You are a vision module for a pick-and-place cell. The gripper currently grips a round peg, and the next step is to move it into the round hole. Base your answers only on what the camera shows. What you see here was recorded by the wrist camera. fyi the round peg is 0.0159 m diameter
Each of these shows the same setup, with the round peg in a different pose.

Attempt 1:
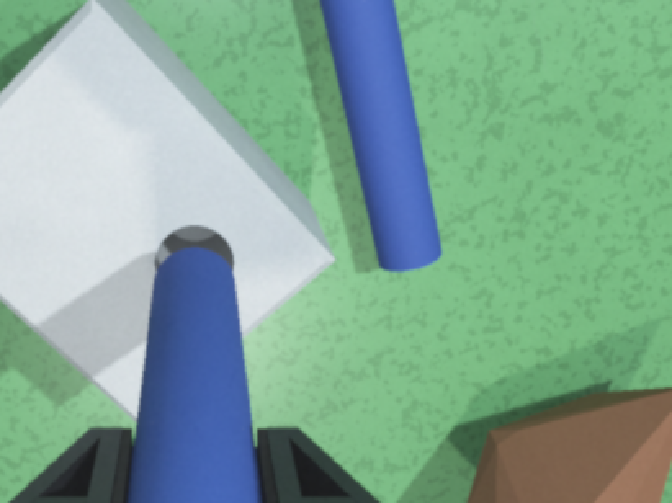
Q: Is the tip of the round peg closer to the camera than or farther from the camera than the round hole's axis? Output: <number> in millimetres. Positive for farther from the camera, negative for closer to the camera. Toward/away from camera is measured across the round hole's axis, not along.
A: 0
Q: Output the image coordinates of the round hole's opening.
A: [194, 263]

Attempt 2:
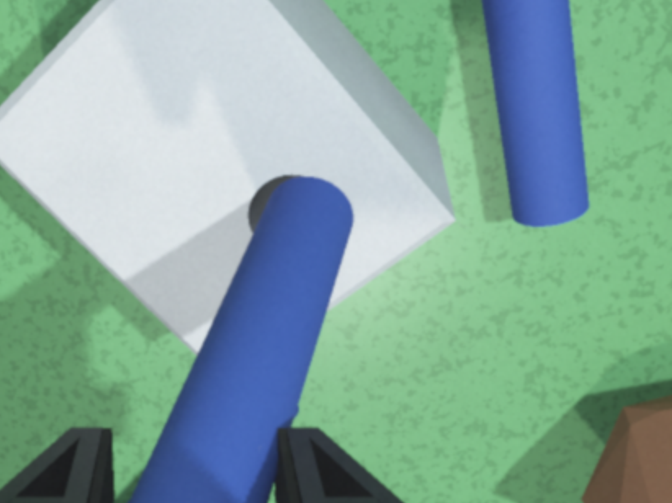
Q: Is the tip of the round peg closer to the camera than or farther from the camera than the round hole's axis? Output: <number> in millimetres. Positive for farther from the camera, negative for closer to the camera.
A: -2
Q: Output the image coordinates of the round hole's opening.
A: [292, 216]
